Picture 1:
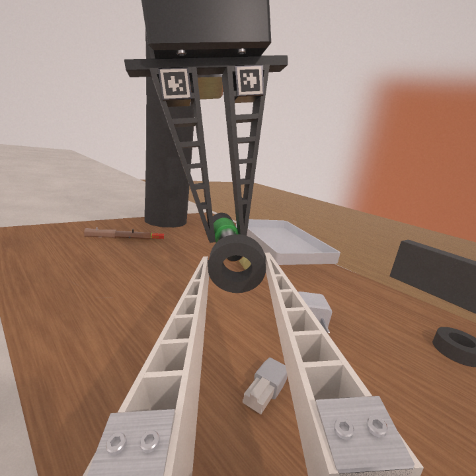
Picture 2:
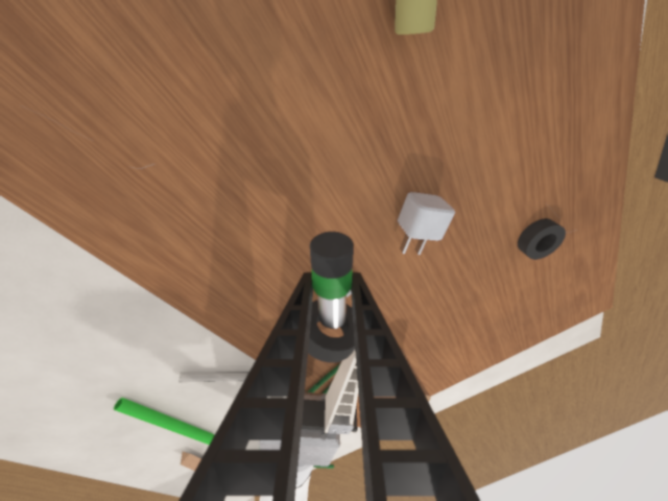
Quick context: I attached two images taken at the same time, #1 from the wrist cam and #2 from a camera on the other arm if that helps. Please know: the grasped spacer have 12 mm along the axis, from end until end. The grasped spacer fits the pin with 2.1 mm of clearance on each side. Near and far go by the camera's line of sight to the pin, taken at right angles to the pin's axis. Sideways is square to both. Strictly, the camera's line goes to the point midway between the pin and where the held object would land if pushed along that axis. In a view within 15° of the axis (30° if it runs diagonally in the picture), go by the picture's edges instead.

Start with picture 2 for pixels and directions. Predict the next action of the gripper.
Tilt the grasped spacer's back end 15° to the right, pivoting on its leading end. Then push it straight on.
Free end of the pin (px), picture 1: (234, 253)
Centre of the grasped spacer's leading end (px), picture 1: (237, 259)
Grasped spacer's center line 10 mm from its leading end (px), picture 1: (236, 267)
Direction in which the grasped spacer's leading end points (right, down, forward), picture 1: [0.03, -0.43, 0.90]
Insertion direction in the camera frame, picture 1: [-0.22, -0.41, 0.88]
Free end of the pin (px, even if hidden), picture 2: (332, 318)
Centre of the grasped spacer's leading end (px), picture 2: (333, 322)
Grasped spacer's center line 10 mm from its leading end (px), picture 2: (328, 332)
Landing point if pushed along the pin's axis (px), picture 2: (333, 316)
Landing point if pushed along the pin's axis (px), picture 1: (235, 254)
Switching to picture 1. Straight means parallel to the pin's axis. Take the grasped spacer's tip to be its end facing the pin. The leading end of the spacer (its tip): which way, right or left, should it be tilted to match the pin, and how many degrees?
Left, 14°
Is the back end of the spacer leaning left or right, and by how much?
Left, 14°
